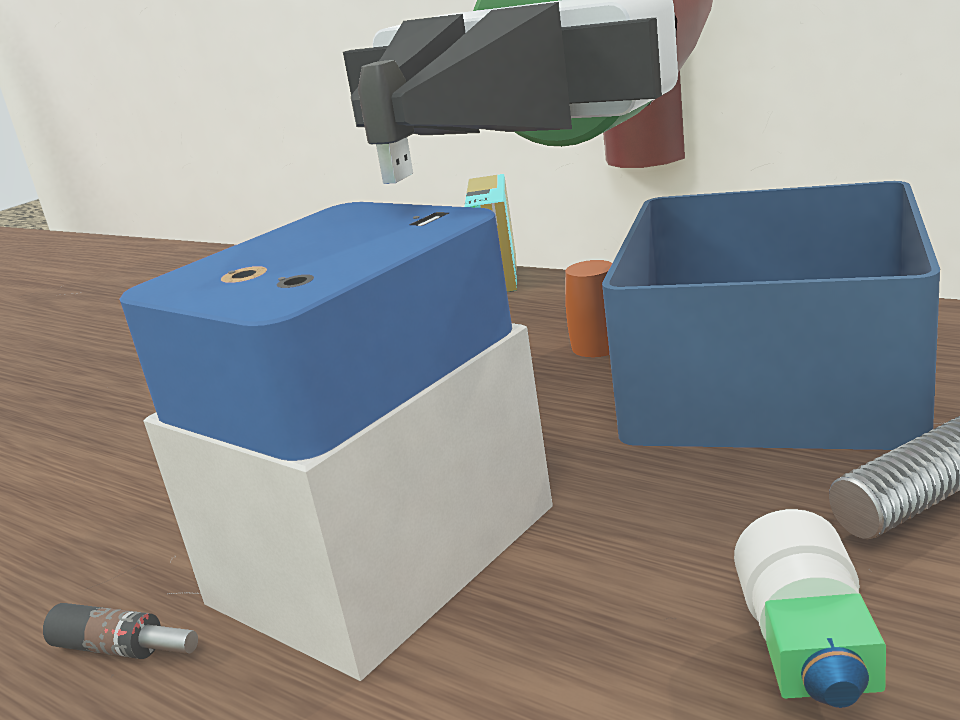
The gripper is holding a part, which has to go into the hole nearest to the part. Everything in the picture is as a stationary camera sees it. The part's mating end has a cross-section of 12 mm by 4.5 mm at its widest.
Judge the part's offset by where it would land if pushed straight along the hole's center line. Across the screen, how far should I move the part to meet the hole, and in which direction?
7.0 mm to the right
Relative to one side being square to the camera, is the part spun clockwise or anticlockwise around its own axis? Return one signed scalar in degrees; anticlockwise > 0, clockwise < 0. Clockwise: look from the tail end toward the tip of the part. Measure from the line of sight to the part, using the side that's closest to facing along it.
-30
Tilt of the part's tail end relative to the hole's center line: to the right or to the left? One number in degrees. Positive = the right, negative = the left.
1
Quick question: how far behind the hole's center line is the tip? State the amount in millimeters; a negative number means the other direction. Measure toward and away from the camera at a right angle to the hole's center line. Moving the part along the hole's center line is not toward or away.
3.2
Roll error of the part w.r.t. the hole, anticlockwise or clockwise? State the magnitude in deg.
15° anticlockwise
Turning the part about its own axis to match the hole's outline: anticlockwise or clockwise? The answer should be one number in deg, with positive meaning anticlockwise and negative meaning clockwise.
-15
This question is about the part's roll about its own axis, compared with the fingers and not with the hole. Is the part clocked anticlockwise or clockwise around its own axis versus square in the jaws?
Anticlockwise
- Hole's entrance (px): [429, 218]
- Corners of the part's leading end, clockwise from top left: [382, 184], [401, 174], [413, 173], [395, 183]
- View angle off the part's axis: 79°
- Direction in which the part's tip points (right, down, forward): [0.14, 0.91, 0.39]
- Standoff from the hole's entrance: 13.0 mm
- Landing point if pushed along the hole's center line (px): [406, 220]
